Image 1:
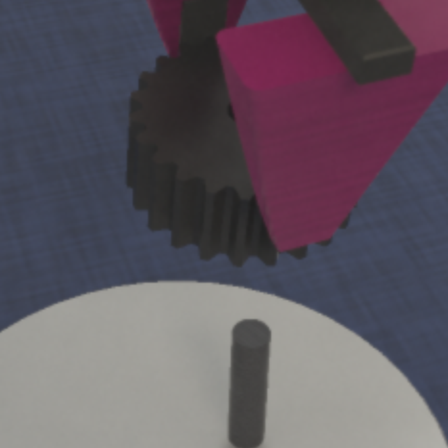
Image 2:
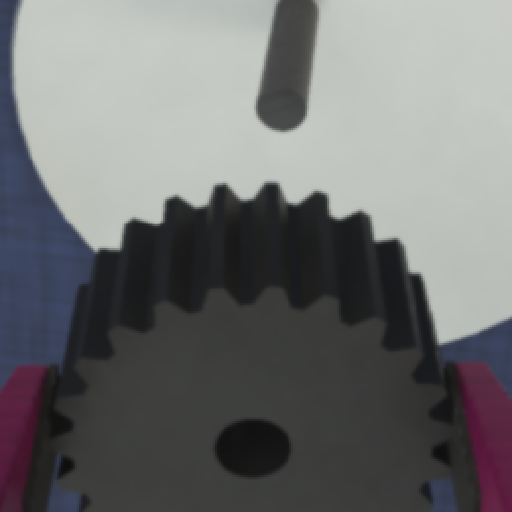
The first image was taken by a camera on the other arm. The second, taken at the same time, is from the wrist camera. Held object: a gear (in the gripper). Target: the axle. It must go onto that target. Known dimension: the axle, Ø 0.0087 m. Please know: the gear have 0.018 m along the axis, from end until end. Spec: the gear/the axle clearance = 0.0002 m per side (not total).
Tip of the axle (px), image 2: (281, 109)
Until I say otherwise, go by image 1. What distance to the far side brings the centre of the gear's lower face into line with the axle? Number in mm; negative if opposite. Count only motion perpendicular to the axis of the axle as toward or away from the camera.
2.0
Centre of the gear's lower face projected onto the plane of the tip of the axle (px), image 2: (283, 129)
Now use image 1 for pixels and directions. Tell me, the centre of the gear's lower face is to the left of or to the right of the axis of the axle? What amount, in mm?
3.4 mm left
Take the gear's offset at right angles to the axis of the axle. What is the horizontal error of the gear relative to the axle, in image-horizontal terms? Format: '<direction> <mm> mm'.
left 3.4 mm
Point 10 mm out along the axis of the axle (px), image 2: (275, 145)
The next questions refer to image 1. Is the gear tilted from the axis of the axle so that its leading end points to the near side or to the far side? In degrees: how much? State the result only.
6° to the far side
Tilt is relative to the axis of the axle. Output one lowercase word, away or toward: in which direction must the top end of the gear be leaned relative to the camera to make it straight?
away
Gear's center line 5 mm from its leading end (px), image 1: (244, 159)
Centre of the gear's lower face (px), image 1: (242, 177)
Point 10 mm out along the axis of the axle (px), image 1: (253, 299)
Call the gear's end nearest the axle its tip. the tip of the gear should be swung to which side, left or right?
right
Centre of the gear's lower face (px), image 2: (252, 331)
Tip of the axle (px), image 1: (251, 333)
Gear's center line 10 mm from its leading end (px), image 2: (252, 392)
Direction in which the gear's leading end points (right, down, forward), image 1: [-0.08, 0.81, 0.59]
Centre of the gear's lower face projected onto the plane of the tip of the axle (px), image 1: (235, 338)
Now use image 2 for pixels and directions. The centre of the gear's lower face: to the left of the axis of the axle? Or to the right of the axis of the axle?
Right
